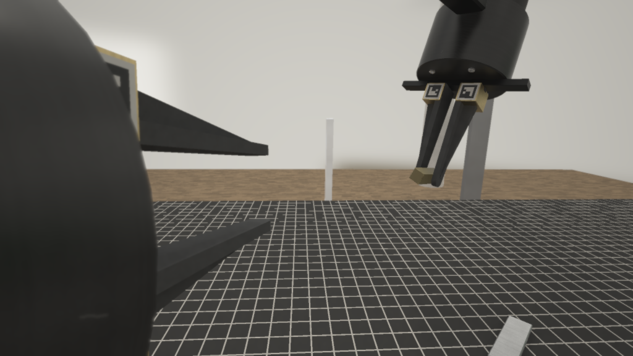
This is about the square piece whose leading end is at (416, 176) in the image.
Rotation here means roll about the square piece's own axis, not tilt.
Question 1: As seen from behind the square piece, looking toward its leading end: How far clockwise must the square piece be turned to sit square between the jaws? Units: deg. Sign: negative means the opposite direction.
22
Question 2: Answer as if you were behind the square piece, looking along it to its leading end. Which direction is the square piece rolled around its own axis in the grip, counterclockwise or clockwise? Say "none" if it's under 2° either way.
Counterclockwise
